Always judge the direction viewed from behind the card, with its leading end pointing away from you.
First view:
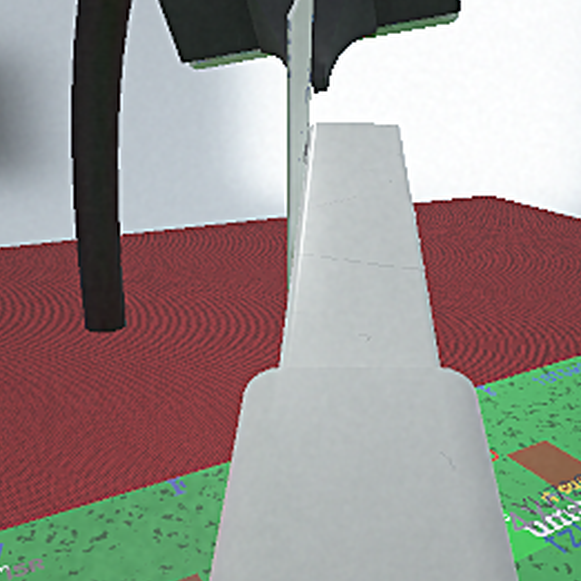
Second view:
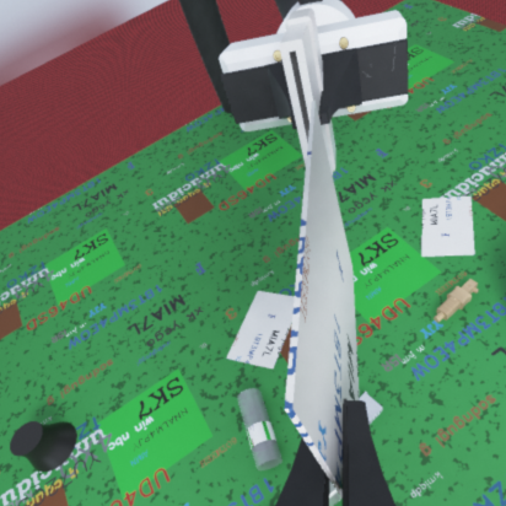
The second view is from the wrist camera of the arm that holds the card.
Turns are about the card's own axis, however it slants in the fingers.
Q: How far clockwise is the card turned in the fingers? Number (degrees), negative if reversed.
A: -13
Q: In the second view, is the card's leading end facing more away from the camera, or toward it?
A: away
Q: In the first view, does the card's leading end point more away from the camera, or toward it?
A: toward
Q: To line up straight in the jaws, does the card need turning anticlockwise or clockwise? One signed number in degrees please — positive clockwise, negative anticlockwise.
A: 13
